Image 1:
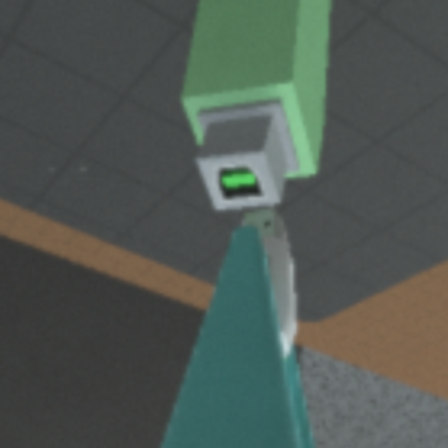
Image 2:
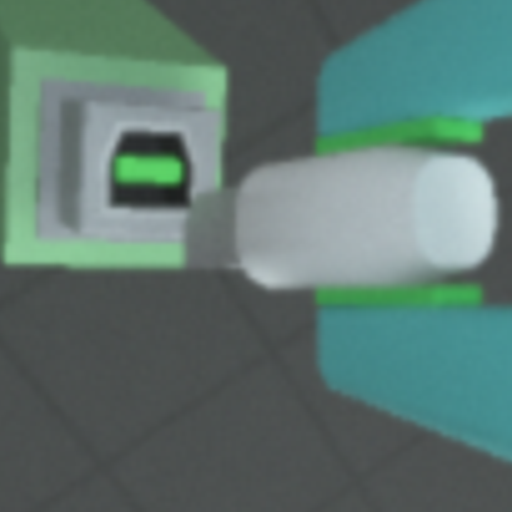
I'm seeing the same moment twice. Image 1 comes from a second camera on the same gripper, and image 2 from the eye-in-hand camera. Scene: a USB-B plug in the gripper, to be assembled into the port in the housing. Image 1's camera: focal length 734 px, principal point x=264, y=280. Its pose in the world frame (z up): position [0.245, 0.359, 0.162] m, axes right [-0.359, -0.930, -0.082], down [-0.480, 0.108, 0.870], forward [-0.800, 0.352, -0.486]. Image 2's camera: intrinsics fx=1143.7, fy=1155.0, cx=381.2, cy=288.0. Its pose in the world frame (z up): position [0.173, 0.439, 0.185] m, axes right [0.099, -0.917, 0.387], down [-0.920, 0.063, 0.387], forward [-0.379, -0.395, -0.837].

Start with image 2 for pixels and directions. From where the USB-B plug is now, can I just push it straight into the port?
Not yet. Swing the USB-B plug's tail end 10° toward the bottom of the picture and 9° toward the viewer, pivoting on its tip. Move the USB-B plug 0.40 cm toward the top of the picture and 0.62 cm toward the viewer. Then slide it straight in.
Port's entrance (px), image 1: x=238, y=182
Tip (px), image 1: x=263, y=225
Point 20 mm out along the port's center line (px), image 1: x=219, y=251
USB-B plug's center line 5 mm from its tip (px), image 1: x=263, y=239
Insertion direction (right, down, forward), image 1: [0.15, -0.72, 0.68]
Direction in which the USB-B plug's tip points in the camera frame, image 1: [0.00, -0.59, 0.81]
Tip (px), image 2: x=219, y=231
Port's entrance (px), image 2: x=151, y=170
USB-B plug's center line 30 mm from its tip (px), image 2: x=402, y=216
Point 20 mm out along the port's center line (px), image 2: x=206, y=182
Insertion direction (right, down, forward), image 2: [-0.42, -0.14, 0.90]
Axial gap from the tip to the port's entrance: 0.78 cm
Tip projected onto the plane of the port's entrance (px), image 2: x=197, y=224
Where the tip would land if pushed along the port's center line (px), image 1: x=269, y=200
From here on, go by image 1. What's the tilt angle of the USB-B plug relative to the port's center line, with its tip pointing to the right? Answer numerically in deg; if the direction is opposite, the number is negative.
-6
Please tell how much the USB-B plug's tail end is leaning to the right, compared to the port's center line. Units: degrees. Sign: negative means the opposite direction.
6
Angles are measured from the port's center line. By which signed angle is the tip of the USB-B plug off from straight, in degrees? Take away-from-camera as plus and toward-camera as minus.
+12°
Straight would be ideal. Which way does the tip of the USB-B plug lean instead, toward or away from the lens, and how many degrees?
Away from the lens, 12°
